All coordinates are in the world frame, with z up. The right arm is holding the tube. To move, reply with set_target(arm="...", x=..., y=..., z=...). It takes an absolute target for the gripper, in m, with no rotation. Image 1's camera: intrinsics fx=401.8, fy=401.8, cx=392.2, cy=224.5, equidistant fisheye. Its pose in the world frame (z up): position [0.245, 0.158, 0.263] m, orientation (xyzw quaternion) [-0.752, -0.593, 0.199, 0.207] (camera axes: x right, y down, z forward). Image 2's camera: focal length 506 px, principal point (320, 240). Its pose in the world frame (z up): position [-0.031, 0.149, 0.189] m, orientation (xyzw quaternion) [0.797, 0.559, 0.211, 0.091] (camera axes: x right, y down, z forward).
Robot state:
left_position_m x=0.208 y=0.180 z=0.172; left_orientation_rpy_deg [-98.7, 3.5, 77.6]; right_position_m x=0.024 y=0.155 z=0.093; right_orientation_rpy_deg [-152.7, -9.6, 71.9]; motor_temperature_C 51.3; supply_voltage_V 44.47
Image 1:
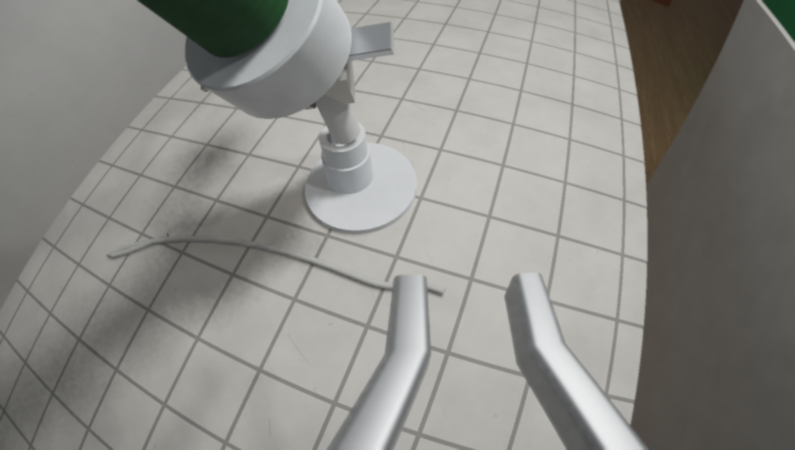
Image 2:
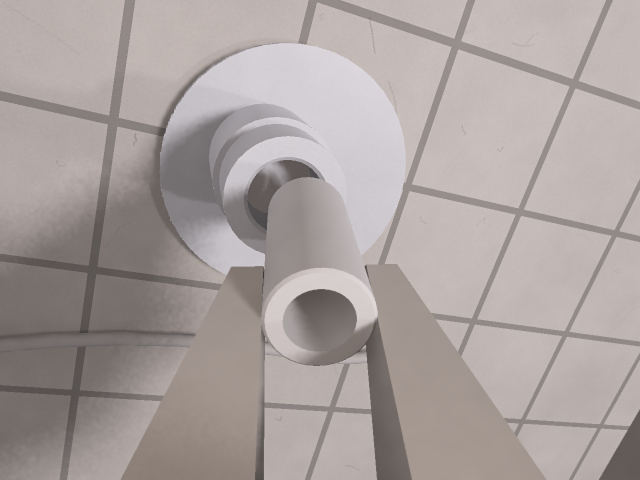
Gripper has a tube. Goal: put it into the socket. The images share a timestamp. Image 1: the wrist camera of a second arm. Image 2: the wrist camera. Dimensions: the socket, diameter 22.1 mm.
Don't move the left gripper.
set_target(arm="left", x=0.208, y=0.180, z=0.172)
